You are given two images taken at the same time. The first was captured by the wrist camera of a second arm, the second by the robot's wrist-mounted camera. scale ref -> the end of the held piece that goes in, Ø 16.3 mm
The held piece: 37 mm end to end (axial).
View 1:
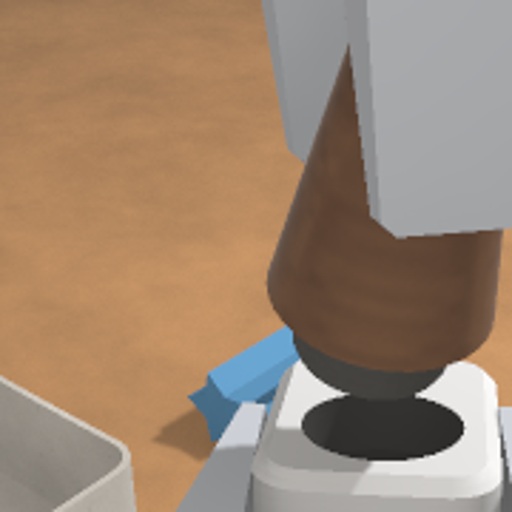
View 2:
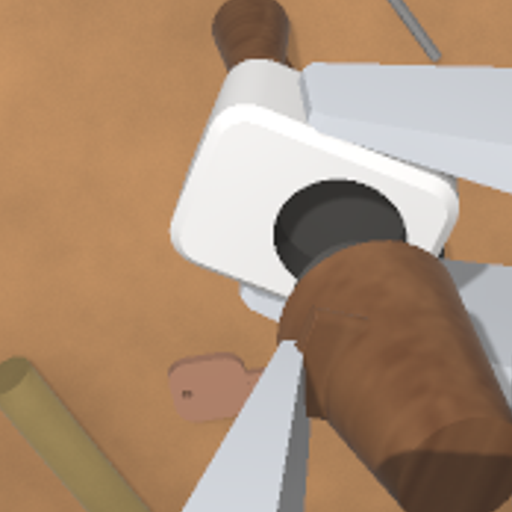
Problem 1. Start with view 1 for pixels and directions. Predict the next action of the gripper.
Swing the held piece's back end 8.6 deg left and 18.8 deg away from the camera, pivoting on its tip. Move the held piece 1.5 mm right and 2.5 mm away from the camera. Then guide it straight in.
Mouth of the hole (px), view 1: (382, 424)
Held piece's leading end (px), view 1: (369, 348)
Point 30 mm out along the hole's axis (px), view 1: (390, 153)
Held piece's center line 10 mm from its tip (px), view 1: (386, 272)
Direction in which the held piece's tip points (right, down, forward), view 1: [-0.20, 0.86, 0.47]
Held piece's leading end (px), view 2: (350, 295)
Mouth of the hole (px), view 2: (339, 238)
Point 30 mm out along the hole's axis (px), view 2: (326, 377)
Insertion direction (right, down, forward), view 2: [-0.02, -0.38, 0.93]
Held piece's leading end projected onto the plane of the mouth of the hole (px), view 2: (354, 253)
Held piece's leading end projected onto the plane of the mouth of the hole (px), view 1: (368, 434)
